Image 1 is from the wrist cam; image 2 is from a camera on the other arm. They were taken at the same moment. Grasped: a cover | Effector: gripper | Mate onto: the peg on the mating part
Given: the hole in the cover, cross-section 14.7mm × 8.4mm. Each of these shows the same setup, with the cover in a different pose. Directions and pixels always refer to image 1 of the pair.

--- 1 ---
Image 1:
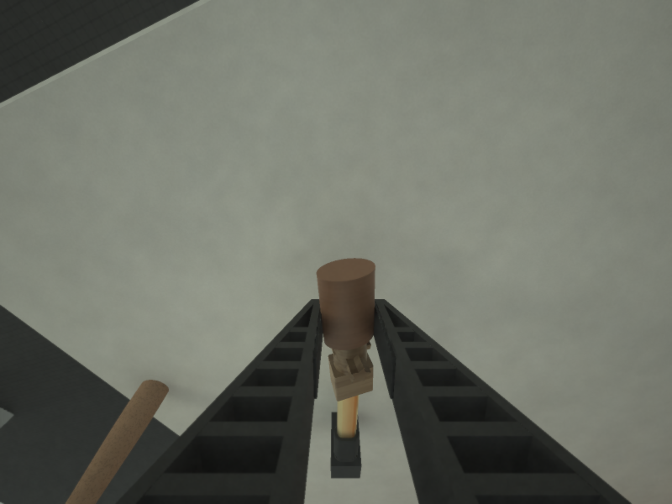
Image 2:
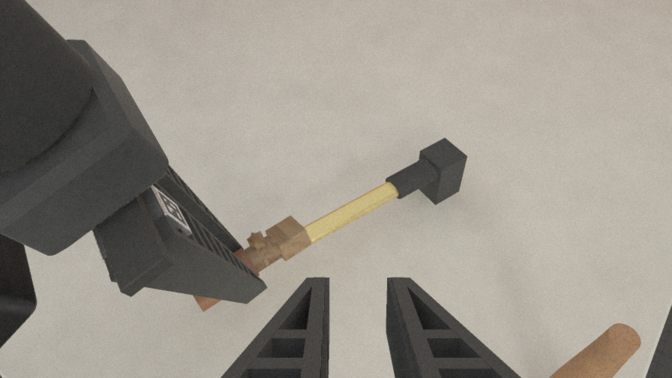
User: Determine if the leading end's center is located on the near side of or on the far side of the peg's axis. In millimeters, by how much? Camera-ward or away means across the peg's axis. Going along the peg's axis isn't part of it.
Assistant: Near side, 8 mm
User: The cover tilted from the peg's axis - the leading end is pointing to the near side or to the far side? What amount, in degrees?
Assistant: Near side, 2°
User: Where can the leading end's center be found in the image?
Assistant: (351, 384)
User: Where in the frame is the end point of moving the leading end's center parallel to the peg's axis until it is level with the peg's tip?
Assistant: (351, 387)
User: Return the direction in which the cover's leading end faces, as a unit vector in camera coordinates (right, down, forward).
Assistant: [0.06, 0.88, 0.48]

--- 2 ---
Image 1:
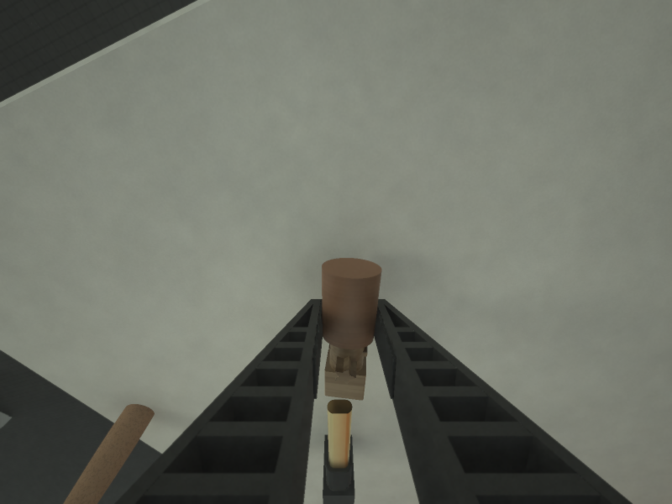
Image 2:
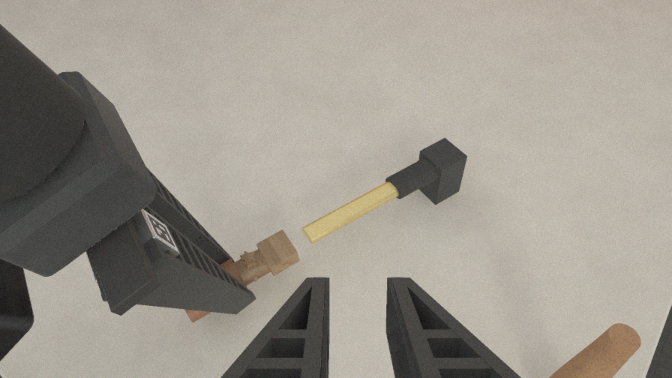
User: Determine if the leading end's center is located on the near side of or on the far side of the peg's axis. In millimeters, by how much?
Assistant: Far side, 5 mm
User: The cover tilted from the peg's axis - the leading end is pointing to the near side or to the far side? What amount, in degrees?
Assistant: Near side, 3°
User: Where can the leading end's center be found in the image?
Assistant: (344, 386)
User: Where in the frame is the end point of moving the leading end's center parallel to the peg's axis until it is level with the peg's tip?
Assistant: (344, 397)
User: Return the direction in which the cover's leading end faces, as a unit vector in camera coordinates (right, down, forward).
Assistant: [-0.02, 0.89, 0.46]
